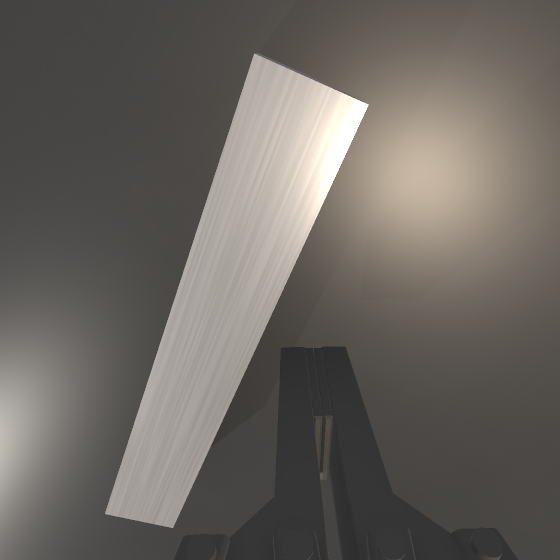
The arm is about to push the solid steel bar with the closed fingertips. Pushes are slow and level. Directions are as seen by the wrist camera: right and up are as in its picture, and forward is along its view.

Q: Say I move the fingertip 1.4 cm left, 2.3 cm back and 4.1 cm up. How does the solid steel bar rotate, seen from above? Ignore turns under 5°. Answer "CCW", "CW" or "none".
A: CCW

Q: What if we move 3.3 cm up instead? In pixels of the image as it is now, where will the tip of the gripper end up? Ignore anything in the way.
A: [312, 261]

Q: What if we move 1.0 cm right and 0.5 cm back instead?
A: [351, 381]

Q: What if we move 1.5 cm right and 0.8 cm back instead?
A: [369, 384]
